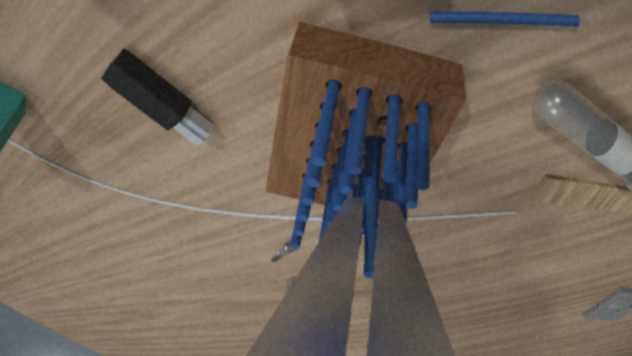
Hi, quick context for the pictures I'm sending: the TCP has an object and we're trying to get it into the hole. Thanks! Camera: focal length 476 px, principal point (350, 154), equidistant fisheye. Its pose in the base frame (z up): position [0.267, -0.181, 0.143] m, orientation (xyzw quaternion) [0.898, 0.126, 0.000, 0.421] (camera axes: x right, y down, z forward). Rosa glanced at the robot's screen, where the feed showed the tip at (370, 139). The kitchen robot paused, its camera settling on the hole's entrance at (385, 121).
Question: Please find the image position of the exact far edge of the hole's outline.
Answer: (385, 126)
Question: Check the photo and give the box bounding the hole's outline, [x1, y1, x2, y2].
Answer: [378, 116, 393, 126]
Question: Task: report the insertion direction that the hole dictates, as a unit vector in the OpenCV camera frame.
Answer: [0.11, -0.76, 0.65]
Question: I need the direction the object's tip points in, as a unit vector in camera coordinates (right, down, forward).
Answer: [0.02, -0.75, 0.66]
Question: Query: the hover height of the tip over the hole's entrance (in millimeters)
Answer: 8.7 mm
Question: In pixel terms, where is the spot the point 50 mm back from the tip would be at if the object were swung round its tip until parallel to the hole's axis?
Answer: (356, 265)
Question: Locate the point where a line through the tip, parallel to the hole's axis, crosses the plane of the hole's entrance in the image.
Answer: (372, 121)
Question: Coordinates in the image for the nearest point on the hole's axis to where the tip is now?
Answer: (384, 139)
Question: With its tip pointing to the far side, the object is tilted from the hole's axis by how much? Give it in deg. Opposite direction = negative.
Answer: 1
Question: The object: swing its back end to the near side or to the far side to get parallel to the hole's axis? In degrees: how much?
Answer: Far side, 1°
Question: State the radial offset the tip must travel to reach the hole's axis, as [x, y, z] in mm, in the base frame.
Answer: [4.6, 1.7, 0.0]
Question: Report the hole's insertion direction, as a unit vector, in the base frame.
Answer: [0.00, 0.00, -1.00]
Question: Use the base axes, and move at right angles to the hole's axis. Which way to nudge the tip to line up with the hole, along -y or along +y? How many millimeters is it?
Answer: +y, 1.7 mm
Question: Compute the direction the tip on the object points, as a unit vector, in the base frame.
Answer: [-0.08, -0.03, -1.00]
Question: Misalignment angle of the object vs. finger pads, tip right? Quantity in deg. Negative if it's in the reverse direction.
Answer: -5
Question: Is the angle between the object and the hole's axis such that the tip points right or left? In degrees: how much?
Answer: Left, 5°
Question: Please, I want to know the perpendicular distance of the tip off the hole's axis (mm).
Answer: 4.9 mm
